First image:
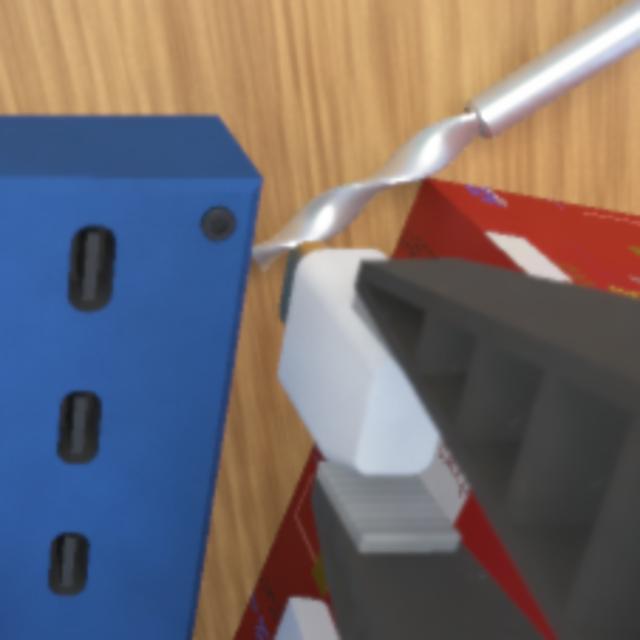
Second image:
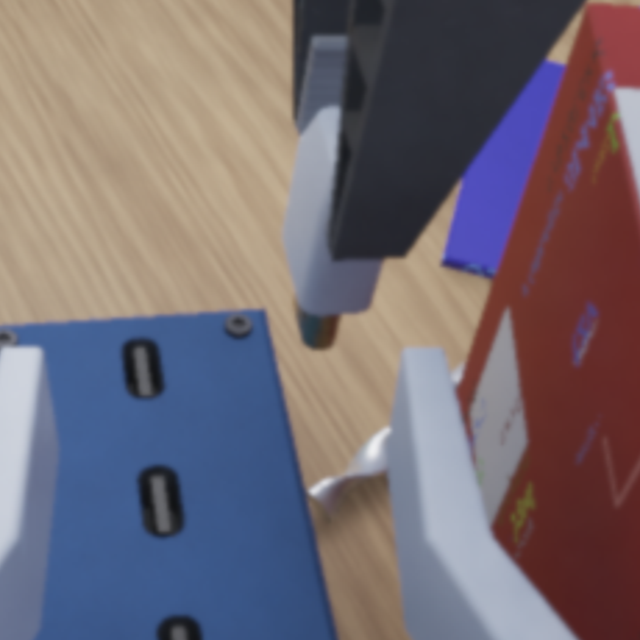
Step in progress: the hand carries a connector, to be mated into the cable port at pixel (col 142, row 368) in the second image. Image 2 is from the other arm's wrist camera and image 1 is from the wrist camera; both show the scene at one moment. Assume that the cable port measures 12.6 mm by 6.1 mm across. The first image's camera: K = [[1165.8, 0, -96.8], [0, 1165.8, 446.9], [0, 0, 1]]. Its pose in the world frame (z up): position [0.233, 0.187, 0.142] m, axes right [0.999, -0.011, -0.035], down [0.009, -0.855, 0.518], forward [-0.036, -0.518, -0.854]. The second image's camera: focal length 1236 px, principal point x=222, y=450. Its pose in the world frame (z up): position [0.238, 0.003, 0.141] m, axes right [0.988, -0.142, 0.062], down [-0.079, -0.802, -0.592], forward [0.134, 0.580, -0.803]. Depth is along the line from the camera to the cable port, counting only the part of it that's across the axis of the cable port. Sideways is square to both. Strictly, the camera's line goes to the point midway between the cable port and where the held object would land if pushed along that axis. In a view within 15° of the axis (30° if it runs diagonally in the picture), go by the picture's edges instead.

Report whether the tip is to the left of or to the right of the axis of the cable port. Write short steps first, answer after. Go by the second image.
Tip at x=313, y=322, cable port at x=142, y=368
Gap along the axis ≈ 6.7 mm
Pushed straight in, it lands at x=308, y=351
Its miss has a component of 163.2 px to the right
Scale that way ≈ 6.42 px/mm
Offset = 163.2 / 6.42 = 25.4 mm
Answer: right

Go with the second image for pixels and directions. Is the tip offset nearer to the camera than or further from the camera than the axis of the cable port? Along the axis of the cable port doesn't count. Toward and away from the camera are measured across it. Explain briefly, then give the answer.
The second image: tip at x=313, y=322, cable port at x=142, y=368
The first image: tip at x=303, y=283, cable port at x=91, y=269
Let g be the gap along the axis, d the offset away from the second image's camera, and s the offset to the right in the second image
s ≈ 25.4 mm
In the second image it looks 7.5 mm out along the axis: 0.64 g + 0.76 d - 0.08 s = 7.5
In the first image it looks 9.1 mm out along the axis: 0.4 g - 0.79 d + 0.46 s = 9.1
Solving: g = 6.9 mm, d = 6.8 mm
Answer: further

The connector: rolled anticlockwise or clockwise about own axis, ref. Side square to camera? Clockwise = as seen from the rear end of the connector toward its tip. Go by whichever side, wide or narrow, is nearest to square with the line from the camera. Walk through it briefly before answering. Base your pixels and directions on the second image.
Across its tip, its midline runs from x=296, y=323 to x=330, y=321
Square to the camera, that would run from x=296, y=318 to x=330, y=326
So it's rolled about 20° anticlockwise
Answer: anticlockwise
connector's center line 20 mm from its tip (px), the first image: x=355, y=353
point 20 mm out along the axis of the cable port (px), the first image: x=108, y=334
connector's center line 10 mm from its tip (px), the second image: x=324, y=276
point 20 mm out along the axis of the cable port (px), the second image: x=144, y=276
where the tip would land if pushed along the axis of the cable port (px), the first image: x=290, y=263
